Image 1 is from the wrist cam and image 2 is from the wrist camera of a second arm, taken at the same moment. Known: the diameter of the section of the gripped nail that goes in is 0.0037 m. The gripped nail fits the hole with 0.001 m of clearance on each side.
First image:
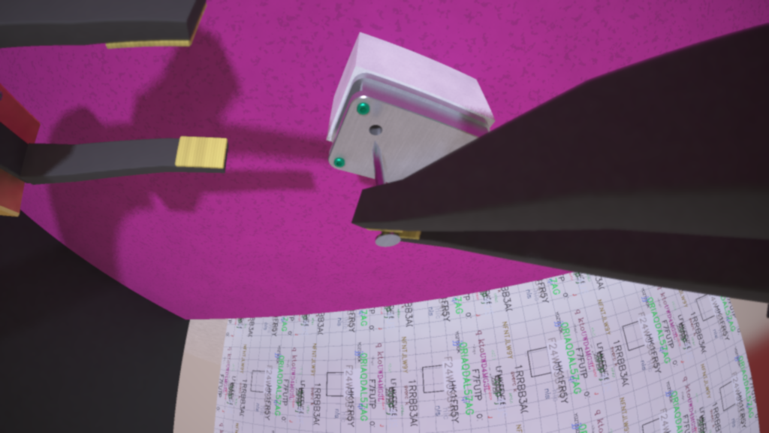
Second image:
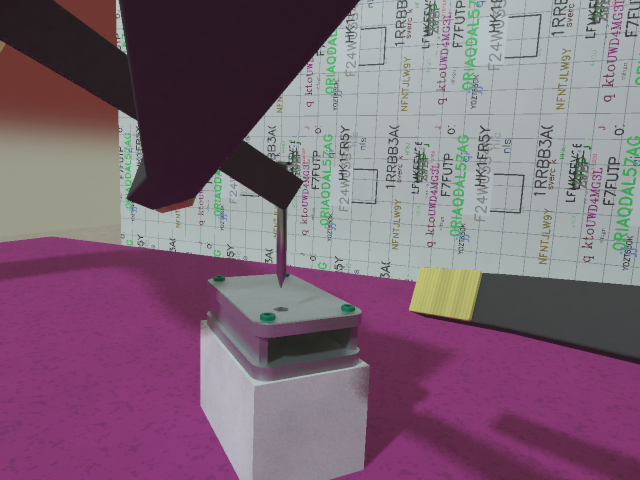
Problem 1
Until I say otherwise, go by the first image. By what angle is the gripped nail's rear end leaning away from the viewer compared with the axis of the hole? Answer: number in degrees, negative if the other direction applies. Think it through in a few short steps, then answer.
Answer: Leading end at (375, 141)
30 mm back along its center line: (383, 202)
If it were straight, that would be at (375, 198)
The difference has a component of 3.9 px away from the viewer
At about 1.86 px/mm, that's 3.9 / 1.86 = 2.1 mm
Its rear end leans asin(2.1 / 30) = 4° that way, so its leading end points toward the viewer
=> 4
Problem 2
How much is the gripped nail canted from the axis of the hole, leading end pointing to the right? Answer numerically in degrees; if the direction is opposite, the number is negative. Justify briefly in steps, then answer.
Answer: Leading end at (375, 141)
30 mm back along its center line: (383, 202)
If it were straight, that would be at (375, 198)
The difference has a component of 7.9 px to the right
At about 2.94 px/mm, that's 7.9 / 2.94 = 2.7 mm
Its rear end leans asin(2.7 / 30) = 5° that way, so its leading end points to the left
=> -5
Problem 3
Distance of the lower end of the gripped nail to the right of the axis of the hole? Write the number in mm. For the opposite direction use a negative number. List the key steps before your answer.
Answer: Leading end at (375, 141), hole at (375, 130)
Gap along the axis ≈ 8.2 mm
Pushed straight in, it lands at (375, 128)
Its miss has a component of 0.5 px to the left
Scale that way ≈ 2.38 px/mm
Offset = 0.5 / 2.38 = 0.2 mm
=> -0.2
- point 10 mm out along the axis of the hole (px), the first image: (375, 145)
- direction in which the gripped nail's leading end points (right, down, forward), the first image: [-0.11, -0.84, 0.53]
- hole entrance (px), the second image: (281, 309)
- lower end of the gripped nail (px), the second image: (281, 288)
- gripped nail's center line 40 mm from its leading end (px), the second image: (282, 177)
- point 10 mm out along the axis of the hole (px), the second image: (282, 282)
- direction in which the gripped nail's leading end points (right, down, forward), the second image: [-0.02, 1.00, 0.04]
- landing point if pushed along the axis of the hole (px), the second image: (280, 309)
